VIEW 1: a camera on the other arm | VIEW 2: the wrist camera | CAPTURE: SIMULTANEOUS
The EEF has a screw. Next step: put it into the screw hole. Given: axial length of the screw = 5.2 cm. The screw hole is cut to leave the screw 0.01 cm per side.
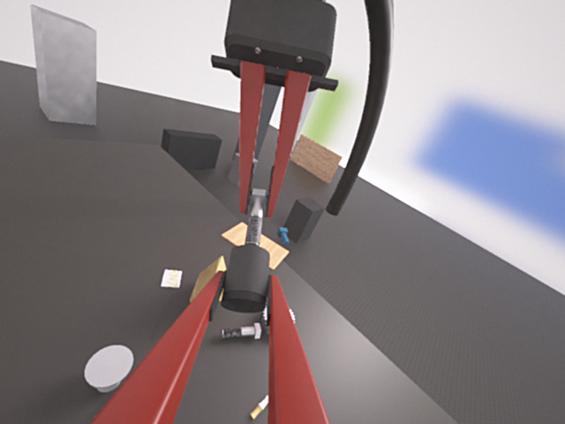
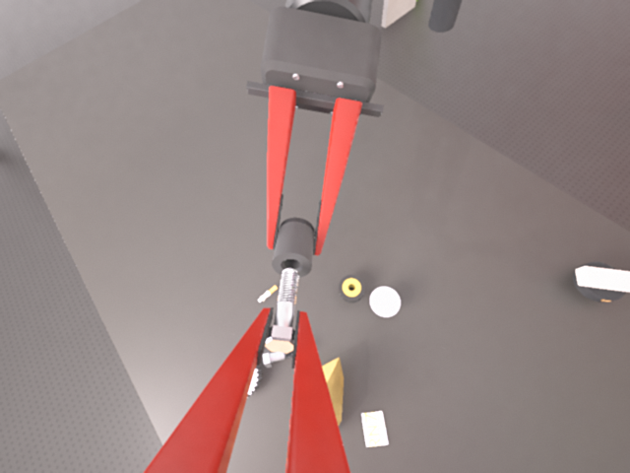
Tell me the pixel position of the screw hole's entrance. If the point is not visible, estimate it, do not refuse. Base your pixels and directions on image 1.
(250, 254)
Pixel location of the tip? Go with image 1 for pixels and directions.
(251, 246)
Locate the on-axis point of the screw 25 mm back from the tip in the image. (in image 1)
(255, 220)
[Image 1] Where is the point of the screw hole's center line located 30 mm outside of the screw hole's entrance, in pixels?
(255, 221)
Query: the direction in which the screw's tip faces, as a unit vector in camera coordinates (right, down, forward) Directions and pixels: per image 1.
[-0.04, 0.78, -0.62]
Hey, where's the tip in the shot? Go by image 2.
(290, 273)
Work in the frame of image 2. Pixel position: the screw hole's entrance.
(291, 266)
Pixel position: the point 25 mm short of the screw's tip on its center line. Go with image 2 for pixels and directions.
(286, 304)
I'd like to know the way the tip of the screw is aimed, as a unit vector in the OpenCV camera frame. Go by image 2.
[0.05, -0.71, 0.70]
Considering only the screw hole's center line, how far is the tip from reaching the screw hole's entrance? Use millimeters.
6.5 mm
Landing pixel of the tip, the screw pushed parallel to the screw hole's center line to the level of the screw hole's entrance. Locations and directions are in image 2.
(291, 266)
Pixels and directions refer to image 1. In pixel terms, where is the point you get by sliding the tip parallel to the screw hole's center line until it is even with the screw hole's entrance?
(250, 254)
